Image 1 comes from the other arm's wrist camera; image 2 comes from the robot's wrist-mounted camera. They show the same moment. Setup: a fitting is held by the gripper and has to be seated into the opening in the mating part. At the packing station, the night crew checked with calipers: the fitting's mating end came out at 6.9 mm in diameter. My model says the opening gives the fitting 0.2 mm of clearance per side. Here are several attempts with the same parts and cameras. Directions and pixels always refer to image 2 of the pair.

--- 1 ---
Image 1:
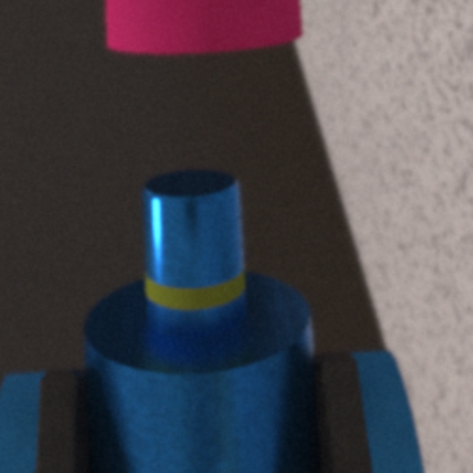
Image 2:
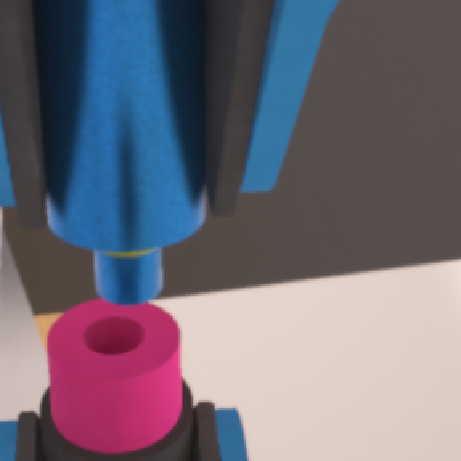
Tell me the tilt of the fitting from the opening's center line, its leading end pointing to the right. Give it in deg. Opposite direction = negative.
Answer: 0
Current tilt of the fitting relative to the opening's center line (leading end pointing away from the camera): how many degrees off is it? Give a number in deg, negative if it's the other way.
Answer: 0
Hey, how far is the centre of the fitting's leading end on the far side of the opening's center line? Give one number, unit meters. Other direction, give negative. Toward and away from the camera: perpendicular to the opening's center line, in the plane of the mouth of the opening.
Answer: -0.0049
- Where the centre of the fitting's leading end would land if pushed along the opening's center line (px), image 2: (131, 361)
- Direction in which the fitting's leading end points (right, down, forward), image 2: [0.02, 0.95, 0.32]

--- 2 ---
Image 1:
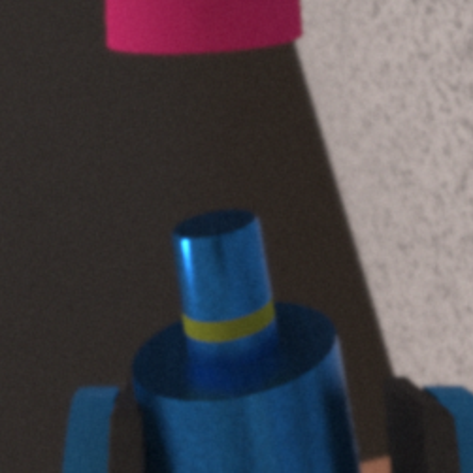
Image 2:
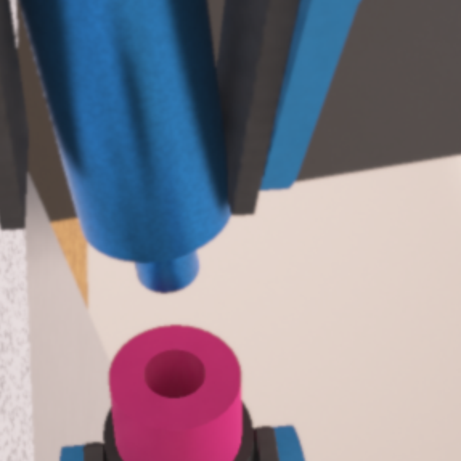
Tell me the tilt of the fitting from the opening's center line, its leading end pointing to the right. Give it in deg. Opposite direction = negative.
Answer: 6
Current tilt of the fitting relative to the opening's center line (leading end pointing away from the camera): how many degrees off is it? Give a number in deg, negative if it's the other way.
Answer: 3
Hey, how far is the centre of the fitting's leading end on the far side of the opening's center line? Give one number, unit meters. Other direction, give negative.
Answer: 0.0012
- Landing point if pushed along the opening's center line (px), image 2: (173, 364)
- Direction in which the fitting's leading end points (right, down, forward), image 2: [0.16, 0.84, 0.51]

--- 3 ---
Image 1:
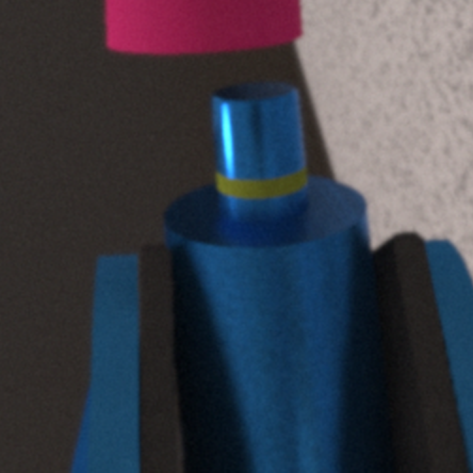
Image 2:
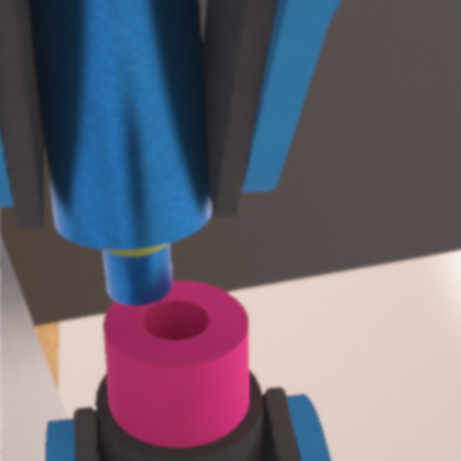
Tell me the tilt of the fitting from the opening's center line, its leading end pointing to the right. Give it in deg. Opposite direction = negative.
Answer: 2
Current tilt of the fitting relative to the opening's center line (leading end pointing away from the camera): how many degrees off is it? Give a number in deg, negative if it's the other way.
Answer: -1
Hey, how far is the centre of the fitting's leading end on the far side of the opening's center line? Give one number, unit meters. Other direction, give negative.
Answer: -0.0003
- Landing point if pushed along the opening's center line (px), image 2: (142, 323)
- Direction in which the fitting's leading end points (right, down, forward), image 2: [0.08, 0.95, 0.30]
